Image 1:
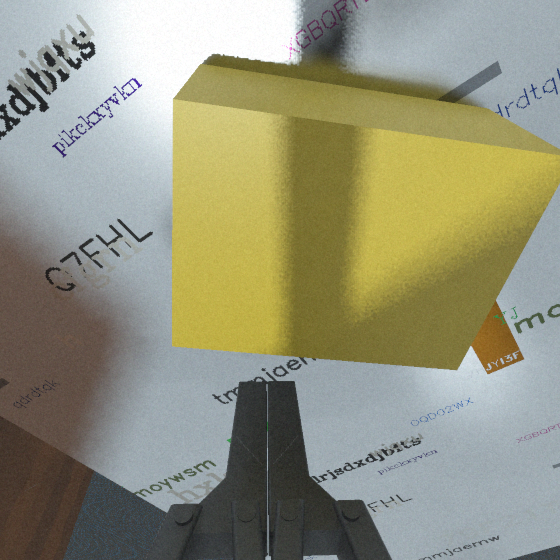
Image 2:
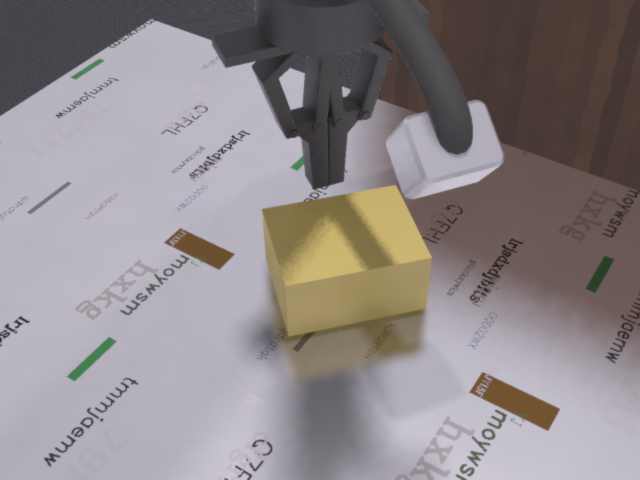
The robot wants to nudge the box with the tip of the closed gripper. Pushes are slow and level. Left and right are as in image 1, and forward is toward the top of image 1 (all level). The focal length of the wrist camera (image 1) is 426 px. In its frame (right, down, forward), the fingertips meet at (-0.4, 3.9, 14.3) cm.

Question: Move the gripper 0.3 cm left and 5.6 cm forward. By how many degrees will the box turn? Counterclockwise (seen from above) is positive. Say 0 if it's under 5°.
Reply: -17
